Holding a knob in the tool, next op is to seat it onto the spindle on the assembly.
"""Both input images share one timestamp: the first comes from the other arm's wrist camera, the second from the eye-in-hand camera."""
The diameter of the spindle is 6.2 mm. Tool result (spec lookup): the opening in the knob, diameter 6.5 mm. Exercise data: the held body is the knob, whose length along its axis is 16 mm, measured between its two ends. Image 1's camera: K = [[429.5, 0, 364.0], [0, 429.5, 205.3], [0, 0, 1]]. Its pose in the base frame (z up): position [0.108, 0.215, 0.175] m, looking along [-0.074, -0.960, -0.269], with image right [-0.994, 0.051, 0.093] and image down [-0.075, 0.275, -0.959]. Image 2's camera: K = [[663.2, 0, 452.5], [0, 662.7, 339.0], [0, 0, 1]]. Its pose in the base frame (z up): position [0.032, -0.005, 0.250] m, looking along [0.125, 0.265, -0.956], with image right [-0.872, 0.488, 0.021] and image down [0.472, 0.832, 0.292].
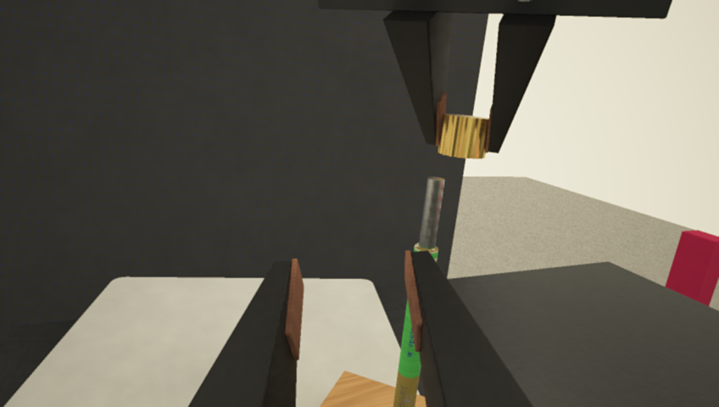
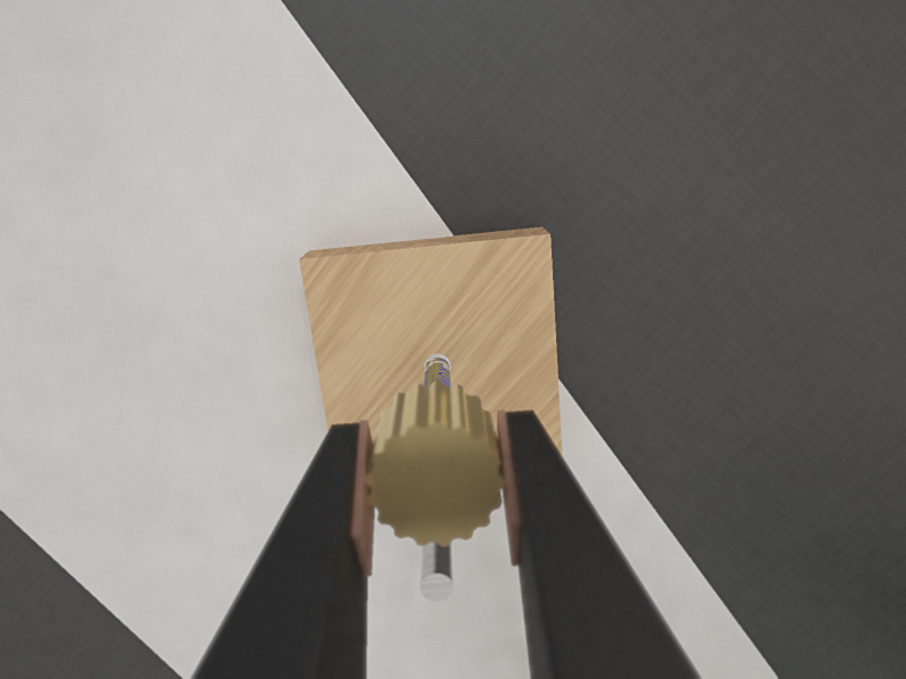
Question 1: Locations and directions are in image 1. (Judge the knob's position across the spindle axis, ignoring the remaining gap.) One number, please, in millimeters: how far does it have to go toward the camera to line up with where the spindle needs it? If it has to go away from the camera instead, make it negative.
+32.4 mm
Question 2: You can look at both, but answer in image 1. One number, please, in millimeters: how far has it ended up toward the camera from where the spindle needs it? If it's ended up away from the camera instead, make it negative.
-32.4 mm
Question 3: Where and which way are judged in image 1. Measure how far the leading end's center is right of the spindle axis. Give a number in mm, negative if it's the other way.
8.2
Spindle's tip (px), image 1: (436, 178)
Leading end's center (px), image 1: (461, 154)
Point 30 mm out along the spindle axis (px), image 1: (448, 93)
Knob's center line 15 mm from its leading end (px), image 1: (466, 119)
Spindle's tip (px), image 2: (436, 587)
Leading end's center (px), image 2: (435, 437)
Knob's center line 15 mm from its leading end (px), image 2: (435, 482)
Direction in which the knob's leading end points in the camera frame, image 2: [-0.02, -0.29, 0.96]
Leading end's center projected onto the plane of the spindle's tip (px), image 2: (436, 423)
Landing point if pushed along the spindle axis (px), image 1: (459, 167)
